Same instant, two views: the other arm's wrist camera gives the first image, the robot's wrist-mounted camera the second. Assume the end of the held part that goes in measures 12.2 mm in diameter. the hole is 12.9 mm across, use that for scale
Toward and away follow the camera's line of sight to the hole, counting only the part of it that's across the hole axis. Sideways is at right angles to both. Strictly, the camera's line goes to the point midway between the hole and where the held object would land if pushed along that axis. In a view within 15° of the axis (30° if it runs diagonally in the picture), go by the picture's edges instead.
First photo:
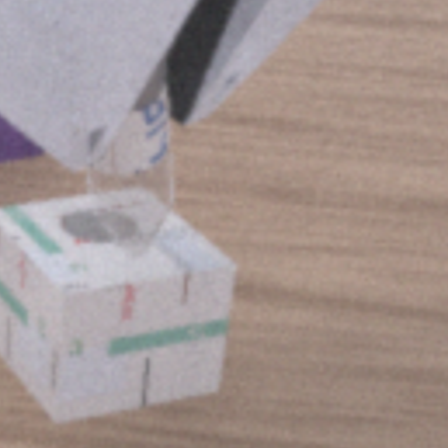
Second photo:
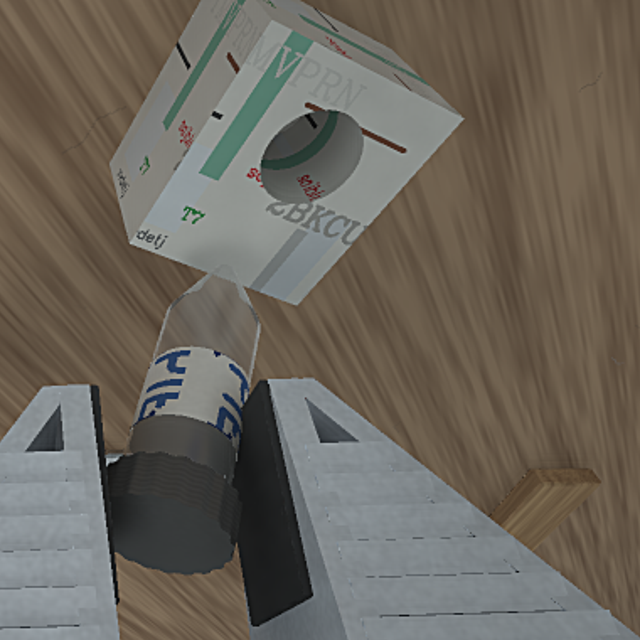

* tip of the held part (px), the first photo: (137, 252)
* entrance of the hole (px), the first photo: (98, 225)
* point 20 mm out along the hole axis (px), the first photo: (107, 107)
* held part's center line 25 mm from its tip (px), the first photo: (124, 124)
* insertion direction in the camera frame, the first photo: [-0.02, 0.82, 0.57]
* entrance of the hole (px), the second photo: (311, 159)
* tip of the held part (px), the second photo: (224, 273)
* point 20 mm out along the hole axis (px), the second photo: (369, 247)
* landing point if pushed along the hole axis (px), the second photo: (218, 258)
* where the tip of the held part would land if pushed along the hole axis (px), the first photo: (135, 273)

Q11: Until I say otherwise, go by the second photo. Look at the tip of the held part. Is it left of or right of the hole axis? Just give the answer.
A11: left

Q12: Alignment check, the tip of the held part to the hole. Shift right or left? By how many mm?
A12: right, 15.8 mm

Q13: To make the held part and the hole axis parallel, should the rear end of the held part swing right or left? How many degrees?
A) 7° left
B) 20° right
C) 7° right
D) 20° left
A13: B

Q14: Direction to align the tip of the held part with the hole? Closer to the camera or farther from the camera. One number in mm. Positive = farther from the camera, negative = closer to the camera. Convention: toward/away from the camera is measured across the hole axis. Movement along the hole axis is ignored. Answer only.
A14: -7.3

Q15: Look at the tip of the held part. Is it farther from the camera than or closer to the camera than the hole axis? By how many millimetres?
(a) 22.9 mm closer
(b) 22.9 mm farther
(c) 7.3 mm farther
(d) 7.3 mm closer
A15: c

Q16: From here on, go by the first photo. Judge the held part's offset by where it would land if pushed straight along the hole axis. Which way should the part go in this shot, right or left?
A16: It should go left.
